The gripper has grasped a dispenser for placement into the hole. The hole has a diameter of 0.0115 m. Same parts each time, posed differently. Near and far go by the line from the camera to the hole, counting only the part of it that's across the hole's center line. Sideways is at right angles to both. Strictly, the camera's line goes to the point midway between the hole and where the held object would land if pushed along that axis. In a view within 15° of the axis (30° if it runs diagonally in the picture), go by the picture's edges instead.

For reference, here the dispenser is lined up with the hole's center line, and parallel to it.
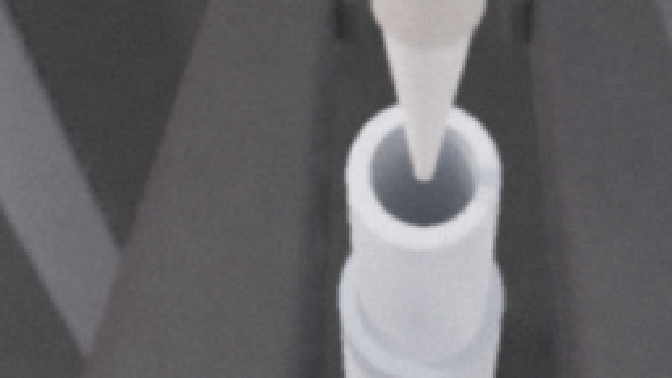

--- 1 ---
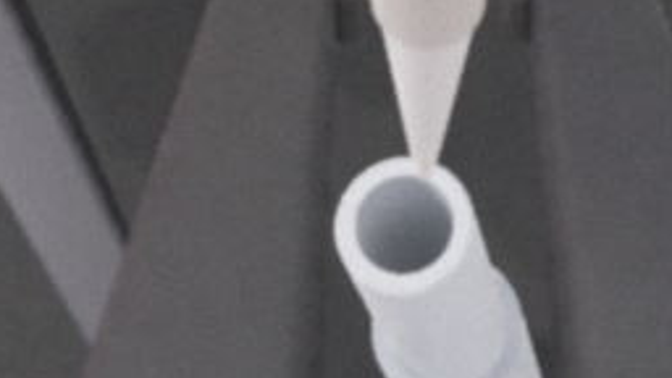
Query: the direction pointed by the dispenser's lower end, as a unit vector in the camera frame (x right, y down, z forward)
[0.00, 0.54, 0.84]

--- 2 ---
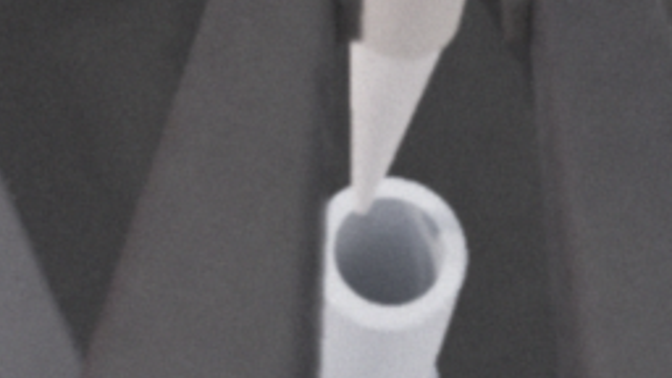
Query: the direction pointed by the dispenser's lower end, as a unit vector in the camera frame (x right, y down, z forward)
[-0.09, 0.58, 0.81]

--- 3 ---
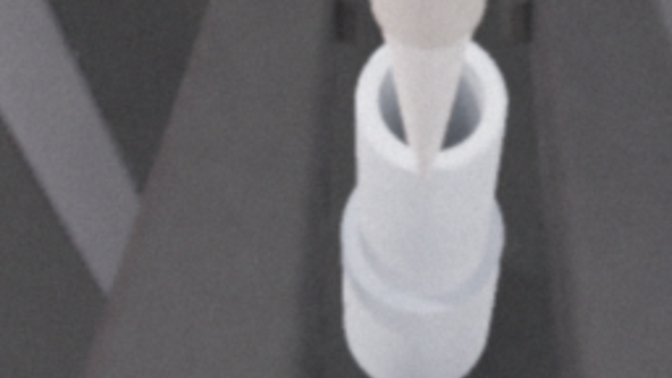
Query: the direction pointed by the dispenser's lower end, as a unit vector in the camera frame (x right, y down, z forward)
[0.00, 0.54, 0.84]

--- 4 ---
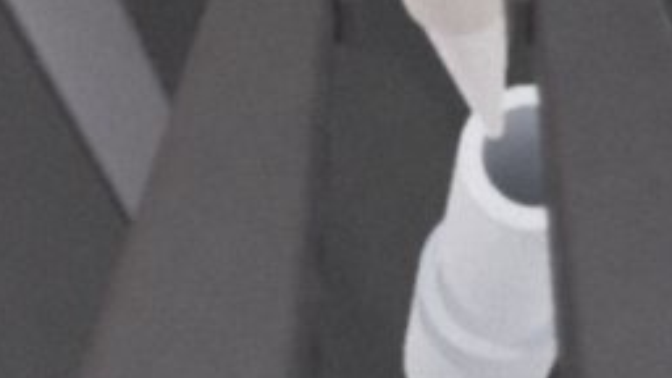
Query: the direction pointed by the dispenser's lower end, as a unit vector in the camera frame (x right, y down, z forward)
[0.11, 0.48, 0.87]

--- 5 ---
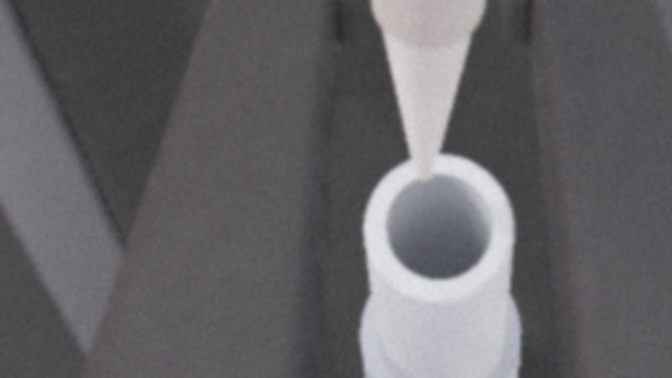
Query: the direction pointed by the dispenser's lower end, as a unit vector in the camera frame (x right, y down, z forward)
[0.00, 0.54, 0.84]

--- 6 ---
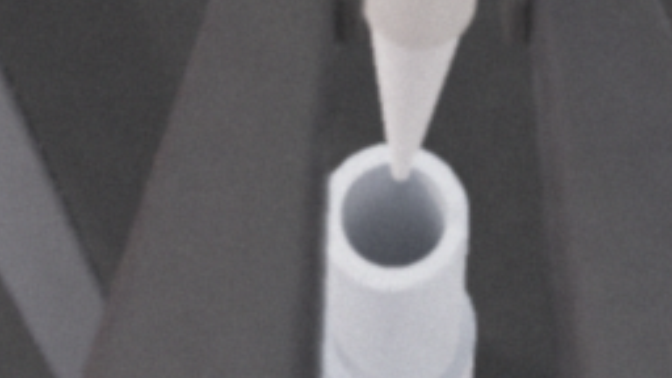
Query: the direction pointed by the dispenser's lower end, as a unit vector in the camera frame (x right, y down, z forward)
[-0.04, 0.54, 0.84]

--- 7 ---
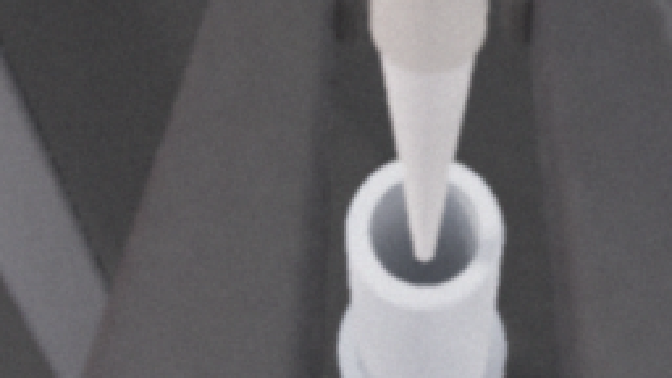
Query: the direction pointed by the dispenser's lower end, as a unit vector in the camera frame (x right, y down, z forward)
[0.00, 0.64, 0.77]
